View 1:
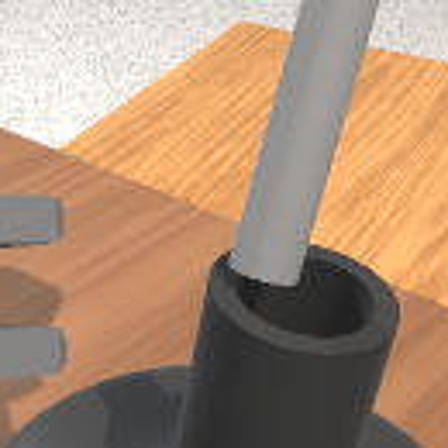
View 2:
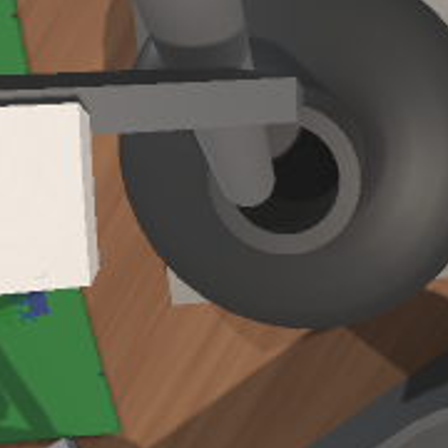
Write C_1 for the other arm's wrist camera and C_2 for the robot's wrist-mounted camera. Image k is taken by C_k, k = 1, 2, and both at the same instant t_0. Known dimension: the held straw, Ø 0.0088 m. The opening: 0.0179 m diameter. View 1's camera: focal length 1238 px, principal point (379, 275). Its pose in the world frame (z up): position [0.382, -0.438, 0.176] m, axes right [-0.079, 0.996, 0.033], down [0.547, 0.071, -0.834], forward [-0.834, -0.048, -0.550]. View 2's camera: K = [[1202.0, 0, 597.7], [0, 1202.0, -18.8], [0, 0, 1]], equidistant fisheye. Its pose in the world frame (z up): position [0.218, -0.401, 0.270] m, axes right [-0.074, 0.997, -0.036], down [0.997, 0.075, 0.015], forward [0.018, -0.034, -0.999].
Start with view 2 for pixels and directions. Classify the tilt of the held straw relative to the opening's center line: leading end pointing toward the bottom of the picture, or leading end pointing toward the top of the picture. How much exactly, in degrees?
down, 18.8°
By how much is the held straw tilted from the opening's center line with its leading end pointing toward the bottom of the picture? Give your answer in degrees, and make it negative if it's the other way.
18.8
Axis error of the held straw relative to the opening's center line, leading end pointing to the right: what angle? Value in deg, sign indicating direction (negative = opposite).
-3.6
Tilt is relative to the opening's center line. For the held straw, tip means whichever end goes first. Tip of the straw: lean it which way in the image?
Right
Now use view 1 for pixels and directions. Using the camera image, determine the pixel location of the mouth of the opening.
(305, 293)
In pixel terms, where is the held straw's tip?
(263, 272)
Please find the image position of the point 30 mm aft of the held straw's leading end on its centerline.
(330, 35)
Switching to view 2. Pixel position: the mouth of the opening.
(283, 179)
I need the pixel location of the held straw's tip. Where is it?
(247, 178)
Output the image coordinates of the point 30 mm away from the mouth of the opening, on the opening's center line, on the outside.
(264, 214)
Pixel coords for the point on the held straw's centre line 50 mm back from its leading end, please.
(222, 106)
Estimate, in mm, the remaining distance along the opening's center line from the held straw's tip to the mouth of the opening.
1.6 mm
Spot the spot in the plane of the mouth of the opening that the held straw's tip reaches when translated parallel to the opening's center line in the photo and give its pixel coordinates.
(248, 177)
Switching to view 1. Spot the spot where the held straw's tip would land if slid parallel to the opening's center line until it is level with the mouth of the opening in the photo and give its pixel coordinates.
(260, 283)
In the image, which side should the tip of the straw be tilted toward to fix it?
Right
